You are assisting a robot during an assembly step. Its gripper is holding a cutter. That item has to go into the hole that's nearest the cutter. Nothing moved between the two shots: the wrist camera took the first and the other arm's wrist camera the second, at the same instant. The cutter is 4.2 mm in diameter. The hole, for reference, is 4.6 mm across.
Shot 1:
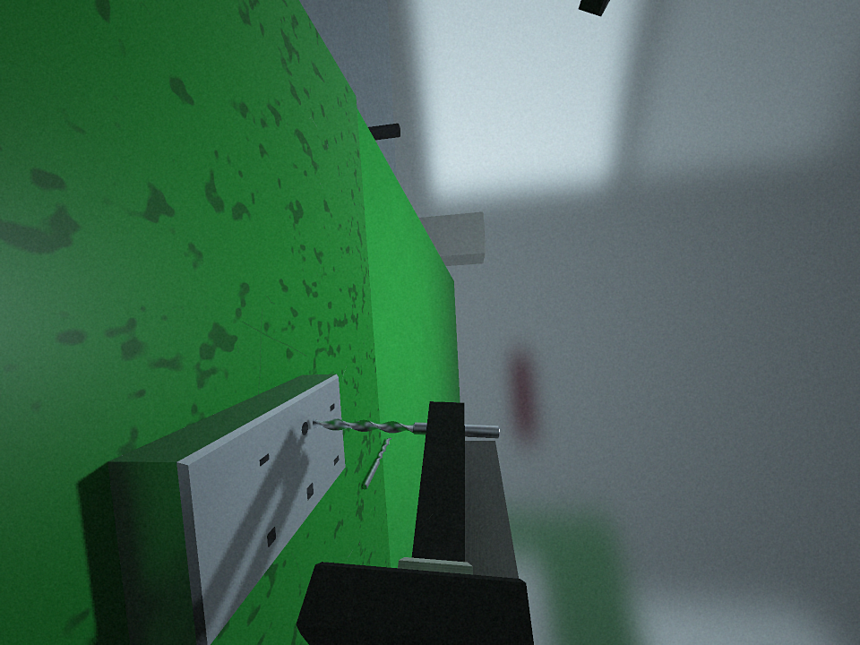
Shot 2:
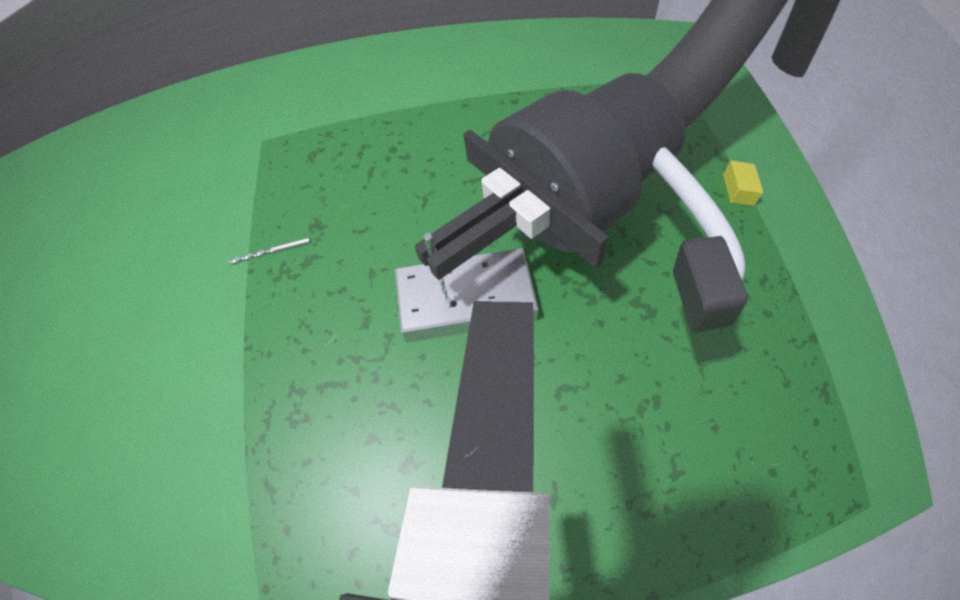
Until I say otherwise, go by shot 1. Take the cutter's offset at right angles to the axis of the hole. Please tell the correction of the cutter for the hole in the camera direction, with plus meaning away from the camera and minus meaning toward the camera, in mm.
-3 mm
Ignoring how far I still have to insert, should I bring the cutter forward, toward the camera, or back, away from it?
I should bring it forward.
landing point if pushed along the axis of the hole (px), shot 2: (447, 305)
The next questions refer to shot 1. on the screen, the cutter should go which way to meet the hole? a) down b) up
a
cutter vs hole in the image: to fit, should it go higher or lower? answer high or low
low
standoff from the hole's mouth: 2 mm
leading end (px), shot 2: (447, 304)
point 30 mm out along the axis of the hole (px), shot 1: (387, 427)
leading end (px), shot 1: (313, 423)
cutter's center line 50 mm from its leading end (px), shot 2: (433, 255)
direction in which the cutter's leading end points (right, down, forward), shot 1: [-1.00, -0.02, 0.09]
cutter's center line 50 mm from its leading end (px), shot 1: (451, 429)
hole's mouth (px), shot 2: (453, 304)
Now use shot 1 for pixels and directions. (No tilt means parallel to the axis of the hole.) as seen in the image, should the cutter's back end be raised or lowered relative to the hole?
it should be raised.
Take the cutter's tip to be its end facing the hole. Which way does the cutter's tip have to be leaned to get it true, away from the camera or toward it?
Away
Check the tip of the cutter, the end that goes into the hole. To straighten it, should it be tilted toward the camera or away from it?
Away from it
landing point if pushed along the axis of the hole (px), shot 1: (309, 423)
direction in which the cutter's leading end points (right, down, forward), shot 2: [0.08, 0.50, 0.86]
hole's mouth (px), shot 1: (304, 428)
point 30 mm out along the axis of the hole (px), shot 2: (448, 279)
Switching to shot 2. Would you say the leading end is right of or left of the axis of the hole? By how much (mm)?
left, 3 mm
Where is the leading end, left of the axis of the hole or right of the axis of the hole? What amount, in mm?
left, 3 mm
